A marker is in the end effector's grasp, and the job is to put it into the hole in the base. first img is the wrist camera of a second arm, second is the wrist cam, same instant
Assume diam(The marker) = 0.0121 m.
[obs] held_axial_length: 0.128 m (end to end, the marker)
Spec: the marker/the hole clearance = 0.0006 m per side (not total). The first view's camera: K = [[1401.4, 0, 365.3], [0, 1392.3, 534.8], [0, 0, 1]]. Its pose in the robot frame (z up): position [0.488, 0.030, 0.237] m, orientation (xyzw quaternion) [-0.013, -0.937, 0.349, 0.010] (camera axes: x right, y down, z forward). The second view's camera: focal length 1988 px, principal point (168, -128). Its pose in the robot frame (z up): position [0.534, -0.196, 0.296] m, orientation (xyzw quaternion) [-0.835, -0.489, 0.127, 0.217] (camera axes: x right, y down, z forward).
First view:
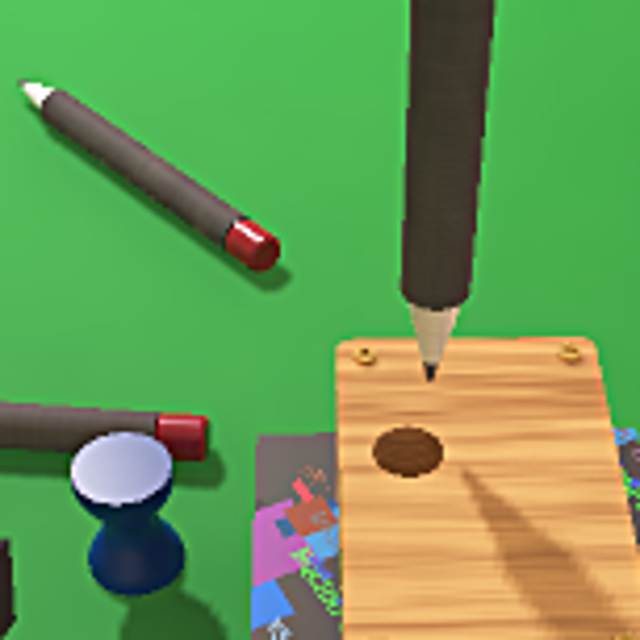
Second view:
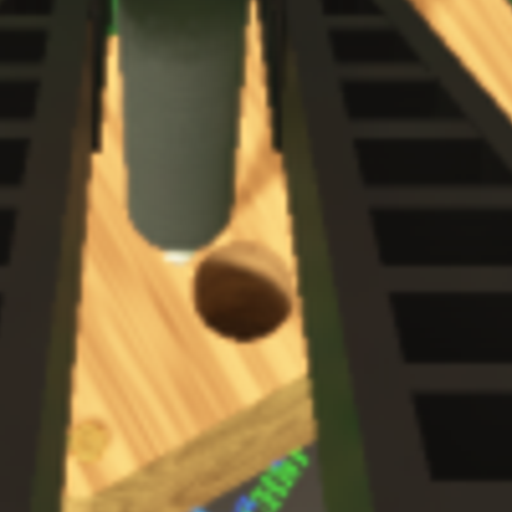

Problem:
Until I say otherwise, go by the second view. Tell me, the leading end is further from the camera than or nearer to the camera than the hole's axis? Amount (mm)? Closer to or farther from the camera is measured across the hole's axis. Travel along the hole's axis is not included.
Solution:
0.6 mm nearer
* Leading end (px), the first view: (429, 379)
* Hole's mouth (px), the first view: (408, 451)
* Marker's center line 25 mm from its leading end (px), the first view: (436, 269)
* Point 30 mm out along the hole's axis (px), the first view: (414, 327)
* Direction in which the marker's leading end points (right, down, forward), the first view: [-0.01, 0.65, 0.76]
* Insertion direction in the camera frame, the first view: [-0.01, 0.65, 0.76]
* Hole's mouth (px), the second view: (243, 290)
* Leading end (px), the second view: (179, 262)
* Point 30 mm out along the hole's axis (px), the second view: (252, 209)
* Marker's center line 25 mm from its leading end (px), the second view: (180, 190)
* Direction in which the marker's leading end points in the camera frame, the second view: [0.00, 0.49, 0.87]
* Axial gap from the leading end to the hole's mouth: 11.5 mm
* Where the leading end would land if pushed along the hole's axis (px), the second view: (179, 291)
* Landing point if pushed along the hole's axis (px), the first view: (427, 424)
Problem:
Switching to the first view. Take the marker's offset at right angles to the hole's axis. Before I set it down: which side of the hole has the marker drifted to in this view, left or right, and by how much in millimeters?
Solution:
Right, 3.2 millimeters
